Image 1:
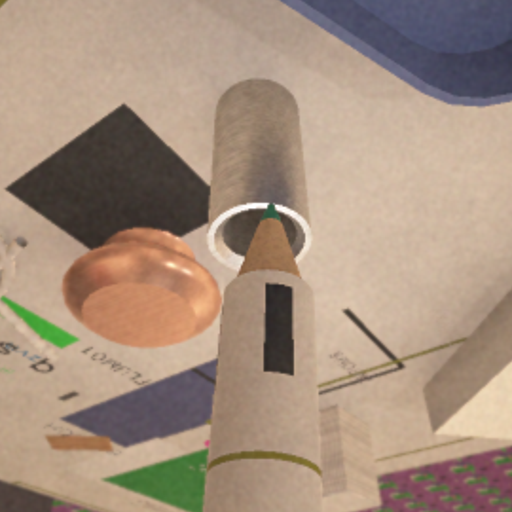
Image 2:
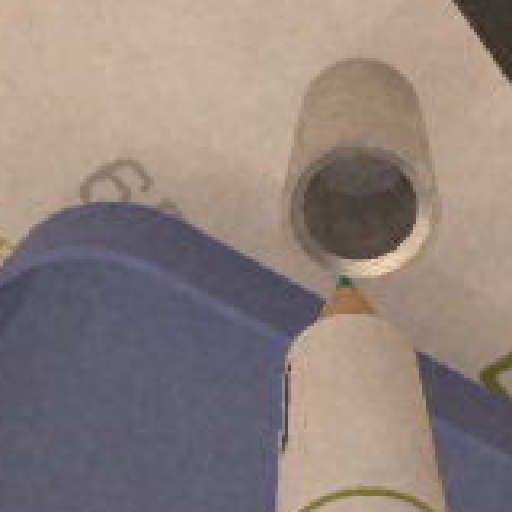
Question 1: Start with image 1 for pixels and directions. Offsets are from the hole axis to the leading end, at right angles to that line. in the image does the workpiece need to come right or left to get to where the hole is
left
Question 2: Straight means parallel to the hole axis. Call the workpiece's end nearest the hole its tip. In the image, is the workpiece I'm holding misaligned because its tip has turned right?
Yes
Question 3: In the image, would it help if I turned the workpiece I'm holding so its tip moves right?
No
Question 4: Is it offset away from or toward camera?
Toward
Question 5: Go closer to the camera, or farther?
Farther.
